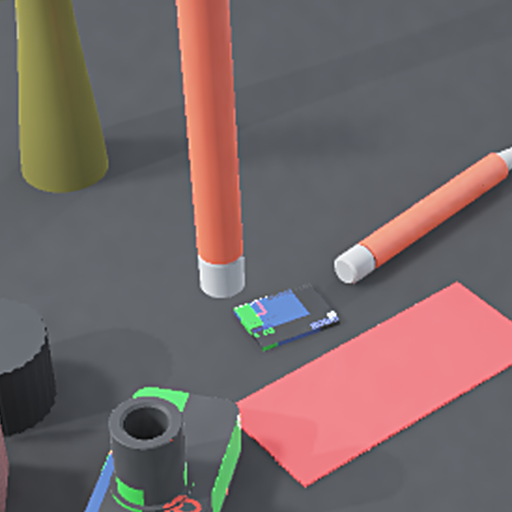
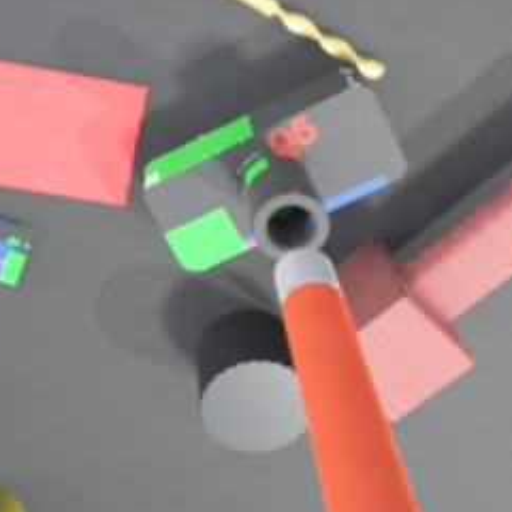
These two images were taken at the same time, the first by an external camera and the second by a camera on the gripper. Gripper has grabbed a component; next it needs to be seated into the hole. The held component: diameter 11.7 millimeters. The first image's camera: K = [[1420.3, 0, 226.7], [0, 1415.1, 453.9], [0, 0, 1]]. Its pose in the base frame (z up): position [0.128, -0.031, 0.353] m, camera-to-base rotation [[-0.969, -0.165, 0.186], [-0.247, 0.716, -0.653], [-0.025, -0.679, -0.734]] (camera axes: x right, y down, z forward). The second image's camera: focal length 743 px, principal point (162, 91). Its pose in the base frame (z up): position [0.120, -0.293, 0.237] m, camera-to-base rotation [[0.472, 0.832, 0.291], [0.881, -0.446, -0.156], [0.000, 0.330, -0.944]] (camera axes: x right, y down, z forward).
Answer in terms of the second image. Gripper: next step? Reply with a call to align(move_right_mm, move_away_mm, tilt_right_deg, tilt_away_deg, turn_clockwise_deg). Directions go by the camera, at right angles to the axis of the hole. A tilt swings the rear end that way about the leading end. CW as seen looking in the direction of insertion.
align(0.4, 27.1, 1, -2, 0)

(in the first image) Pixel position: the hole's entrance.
(145, 421)

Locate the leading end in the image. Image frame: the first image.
(223, 286)

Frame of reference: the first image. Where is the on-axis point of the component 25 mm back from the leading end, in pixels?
(217, 208)

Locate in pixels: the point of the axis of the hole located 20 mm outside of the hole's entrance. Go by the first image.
(141, 373)

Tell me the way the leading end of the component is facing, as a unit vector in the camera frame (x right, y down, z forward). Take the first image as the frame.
[0.05, 0.70, 0.71]

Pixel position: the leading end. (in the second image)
(302, 269)

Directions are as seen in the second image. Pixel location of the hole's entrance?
(290, 227)

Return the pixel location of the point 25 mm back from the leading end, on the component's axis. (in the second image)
(327, 357)

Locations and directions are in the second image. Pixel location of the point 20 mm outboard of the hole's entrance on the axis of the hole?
(303, 265)

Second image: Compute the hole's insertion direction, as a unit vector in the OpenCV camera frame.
[0.00, -0.33, 0.94]

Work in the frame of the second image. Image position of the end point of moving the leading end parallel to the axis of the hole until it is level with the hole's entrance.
(263, 147)

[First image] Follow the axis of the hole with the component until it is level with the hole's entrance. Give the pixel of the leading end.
(228, 444)

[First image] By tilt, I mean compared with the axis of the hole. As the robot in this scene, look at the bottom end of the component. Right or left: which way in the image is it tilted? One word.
right

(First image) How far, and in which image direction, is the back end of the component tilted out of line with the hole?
2° to the left
